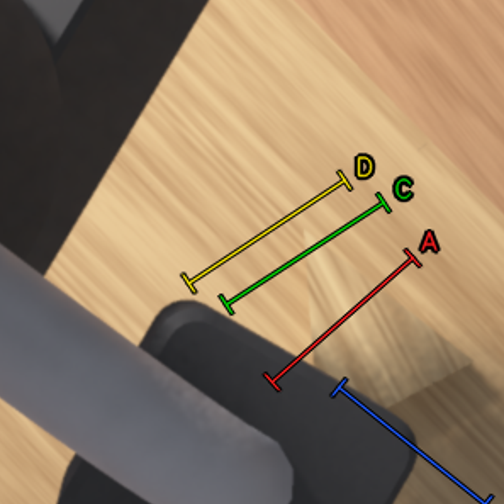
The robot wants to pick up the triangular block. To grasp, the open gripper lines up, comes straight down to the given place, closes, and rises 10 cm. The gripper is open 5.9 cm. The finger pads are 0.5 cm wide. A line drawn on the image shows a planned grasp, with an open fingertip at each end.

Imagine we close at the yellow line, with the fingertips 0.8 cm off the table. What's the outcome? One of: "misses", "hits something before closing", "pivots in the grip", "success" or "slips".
misses
